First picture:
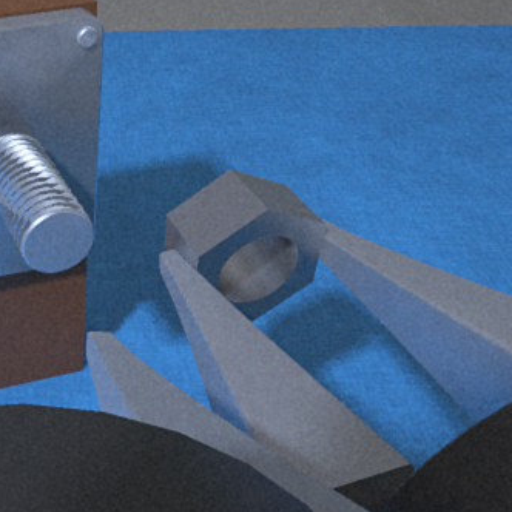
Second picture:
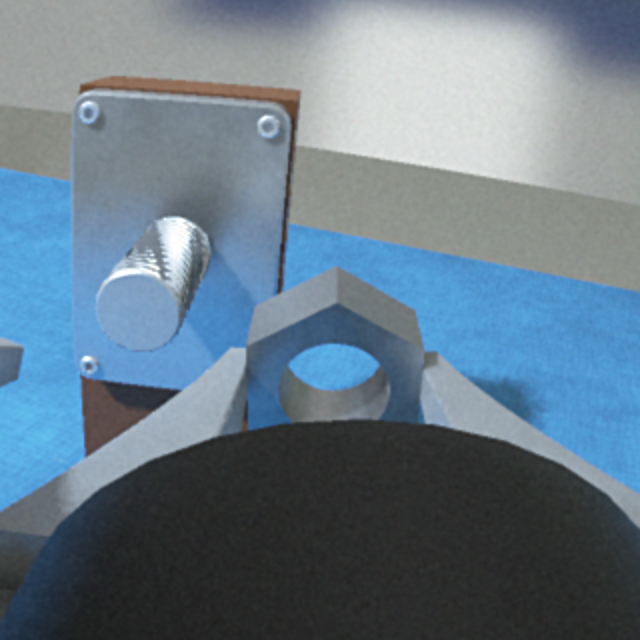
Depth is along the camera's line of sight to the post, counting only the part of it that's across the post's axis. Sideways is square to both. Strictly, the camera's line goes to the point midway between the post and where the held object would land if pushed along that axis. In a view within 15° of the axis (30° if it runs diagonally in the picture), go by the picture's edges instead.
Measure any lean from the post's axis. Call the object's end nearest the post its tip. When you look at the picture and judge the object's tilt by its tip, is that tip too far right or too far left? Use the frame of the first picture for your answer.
The tip is too far right.
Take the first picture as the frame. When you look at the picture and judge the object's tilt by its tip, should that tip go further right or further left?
The tip should go further left.
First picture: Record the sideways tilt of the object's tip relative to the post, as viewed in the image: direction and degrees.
Right, 2°
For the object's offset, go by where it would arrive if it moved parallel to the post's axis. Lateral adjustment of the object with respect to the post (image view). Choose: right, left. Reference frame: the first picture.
Left
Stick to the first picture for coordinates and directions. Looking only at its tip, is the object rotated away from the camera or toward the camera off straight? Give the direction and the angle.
Toward the camera, 3°
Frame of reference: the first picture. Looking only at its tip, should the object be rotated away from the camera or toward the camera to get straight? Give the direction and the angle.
Away from the camera, 3°
